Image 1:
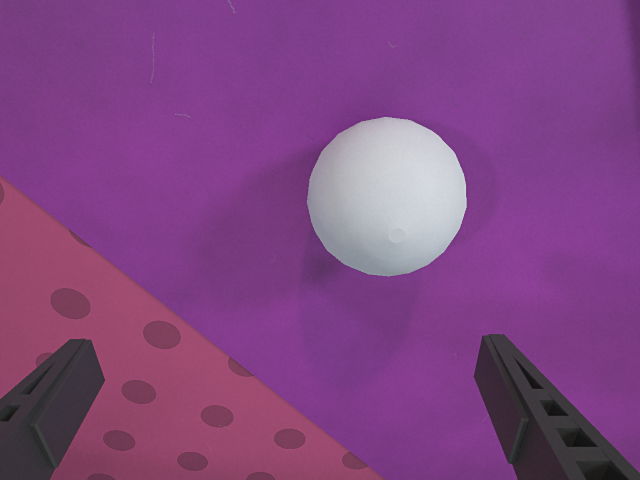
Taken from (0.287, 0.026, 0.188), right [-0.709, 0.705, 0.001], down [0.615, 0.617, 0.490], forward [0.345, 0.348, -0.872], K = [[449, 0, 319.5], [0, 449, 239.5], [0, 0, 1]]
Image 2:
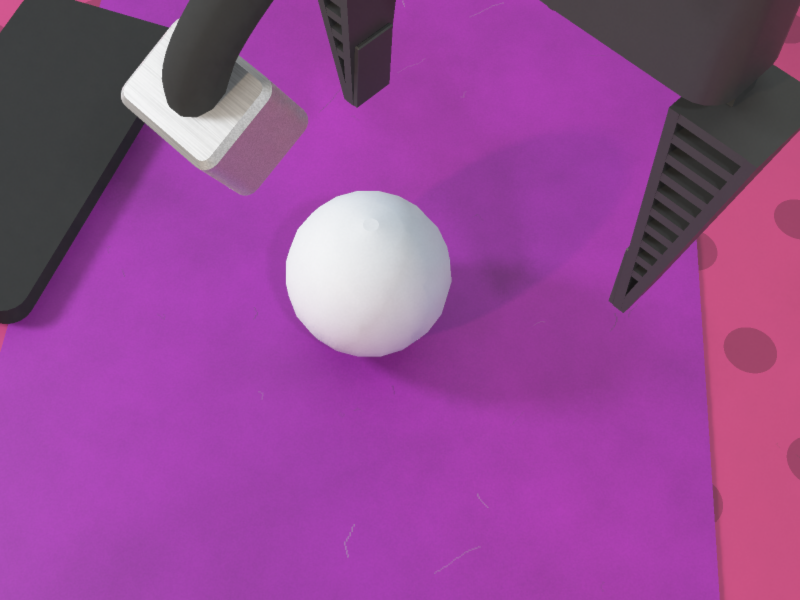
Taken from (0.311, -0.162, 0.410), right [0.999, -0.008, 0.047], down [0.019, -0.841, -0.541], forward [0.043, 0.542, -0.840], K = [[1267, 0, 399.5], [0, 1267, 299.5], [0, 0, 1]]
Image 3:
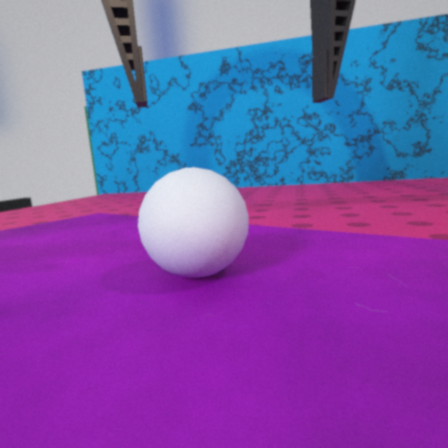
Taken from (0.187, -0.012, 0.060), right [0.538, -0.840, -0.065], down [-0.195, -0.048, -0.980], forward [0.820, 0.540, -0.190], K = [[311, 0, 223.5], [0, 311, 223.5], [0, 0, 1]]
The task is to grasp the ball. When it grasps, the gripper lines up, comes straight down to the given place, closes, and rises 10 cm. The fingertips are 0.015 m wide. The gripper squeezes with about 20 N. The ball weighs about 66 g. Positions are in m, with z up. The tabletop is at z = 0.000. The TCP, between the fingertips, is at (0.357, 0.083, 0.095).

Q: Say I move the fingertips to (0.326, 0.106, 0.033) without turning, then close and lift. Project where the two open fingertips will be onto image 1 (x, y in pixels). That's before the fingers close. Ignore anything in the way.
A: (259, 232) and (526, 229)

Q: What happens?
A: It's held firmly, and lifts cleanly.
